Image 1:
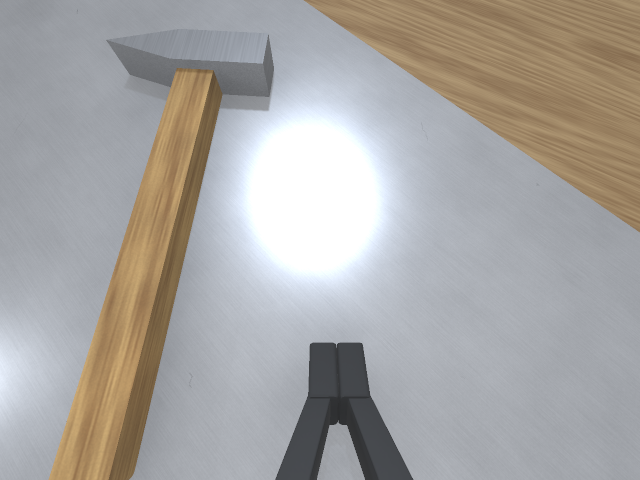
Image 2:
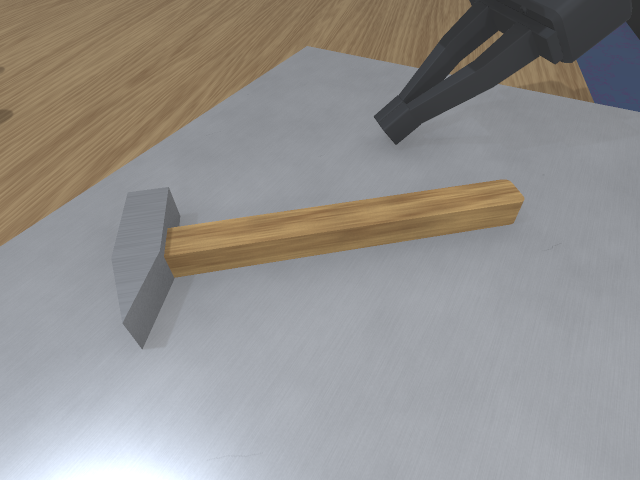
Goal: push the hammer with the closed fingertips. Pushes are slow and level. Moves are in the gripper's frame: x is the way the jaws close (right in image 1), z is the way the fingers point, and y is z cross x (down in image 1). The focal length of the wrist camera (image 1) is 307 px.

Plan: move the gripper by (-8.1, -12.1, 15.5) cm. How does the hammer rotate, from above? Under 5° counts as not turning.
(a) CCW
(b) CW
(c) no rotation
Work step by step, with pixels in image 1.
The push goes from (335, 357) to (201, 25).
In image 1, it goes mostly up.
The center of mass is at (202, 81).
The push's line passes right of the center of mass.
Pushing up, right of the center of mass, turns it counterclockwise.
Answer: a

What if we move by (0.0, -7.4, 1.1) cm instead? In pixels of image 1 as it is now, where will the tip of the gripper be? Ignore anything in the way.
(339, 177)
